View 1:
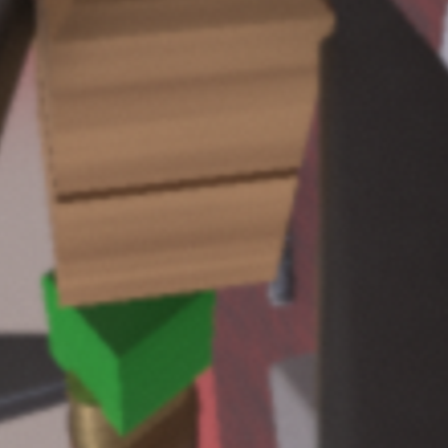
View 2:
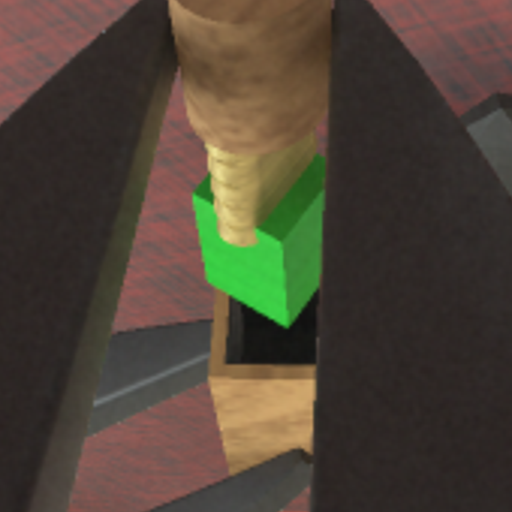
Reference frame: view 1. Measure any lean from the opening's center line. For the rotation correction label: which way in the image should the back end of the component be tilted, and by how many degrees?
Left, 2°

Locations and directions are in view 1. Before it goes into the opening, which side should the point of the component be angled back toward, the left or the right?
It should be angled back toward the right.

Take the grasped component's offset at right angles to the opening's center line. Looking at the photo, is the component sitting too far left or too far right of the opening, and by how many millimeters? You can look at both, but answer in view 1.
Too far left, 2.0 mm
